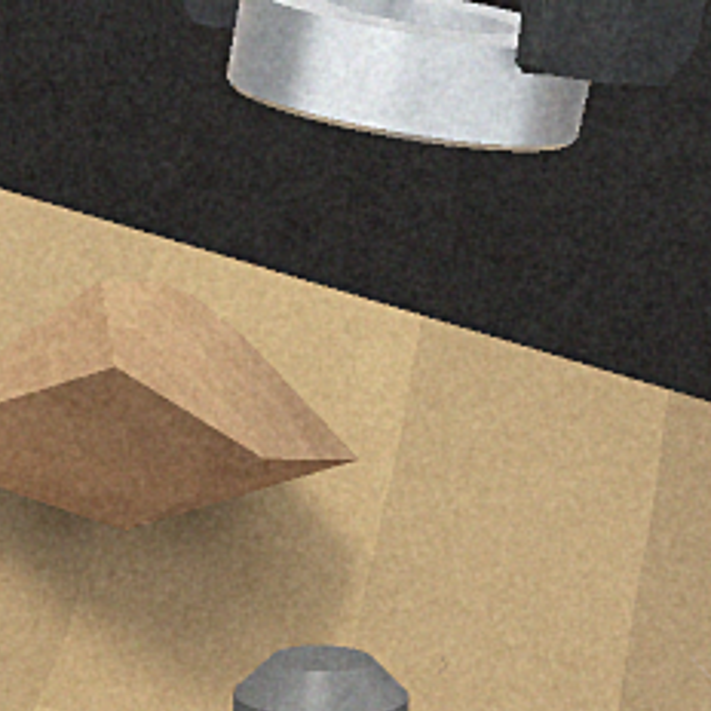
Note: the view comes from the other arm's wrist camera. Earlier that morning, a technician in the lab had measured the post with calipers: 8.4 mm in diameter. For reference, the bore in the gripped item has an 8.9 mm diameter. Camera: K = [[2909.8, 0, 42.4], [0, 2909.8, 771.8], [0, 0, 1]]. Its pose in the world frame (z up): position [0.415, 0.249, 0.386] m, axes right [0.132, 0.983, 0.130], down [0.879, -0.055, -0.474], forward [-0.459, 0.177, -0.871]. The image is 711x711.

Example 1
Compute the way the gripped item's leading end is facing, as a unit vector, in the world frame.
[0.61, -0.13, -0.78]
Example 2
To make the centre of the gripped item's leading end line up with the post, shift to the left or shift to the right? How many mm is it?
left, 2.8 mm
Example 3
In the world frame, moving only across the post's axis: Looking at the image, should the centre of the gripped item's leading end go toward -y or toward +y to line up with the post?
-y
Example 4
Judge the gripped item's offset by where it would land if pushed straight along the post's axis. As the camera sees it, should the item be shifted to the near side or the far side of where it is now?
the near side
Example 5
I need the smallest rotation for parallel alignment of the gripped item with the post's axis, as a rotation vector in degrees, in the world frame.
[5, -7, 5]
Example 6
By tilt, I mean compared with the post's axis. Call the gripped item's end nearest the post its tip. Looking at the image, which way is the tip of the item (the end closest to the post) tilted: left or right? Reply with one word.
left
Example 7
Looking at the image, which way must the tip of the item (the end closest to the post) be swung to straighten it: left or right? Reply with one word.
right
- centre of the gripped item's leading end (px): (400, 110)
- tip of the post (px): (322, 658)
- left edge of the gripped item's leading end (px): (226, 80)
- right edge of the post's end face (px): (373, 659)
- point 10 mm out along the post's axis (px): (328, 450)
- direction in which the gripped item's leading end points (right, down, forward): [-0.15, 0.91, 0.38]
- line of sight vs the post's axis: 75°
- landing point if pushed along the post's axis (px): (381, 644)
